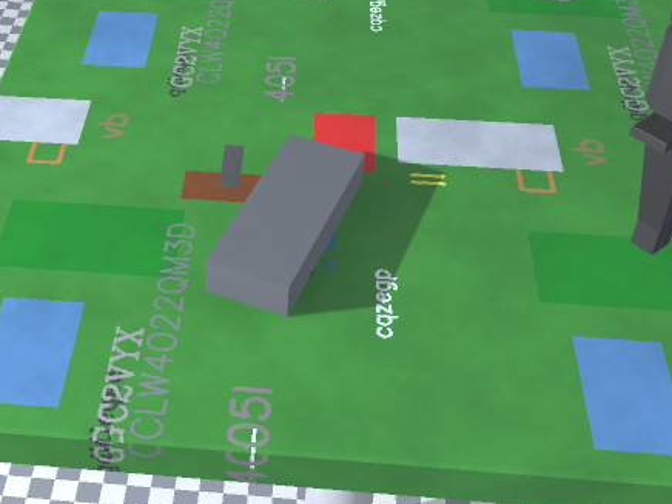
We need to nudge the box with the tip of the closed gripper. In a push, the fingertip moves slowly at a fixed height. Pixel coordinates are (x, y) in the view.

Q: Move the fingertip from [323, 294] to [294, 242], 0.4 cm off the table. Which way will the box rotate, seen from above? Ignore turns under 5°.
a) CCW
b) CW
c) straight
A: b
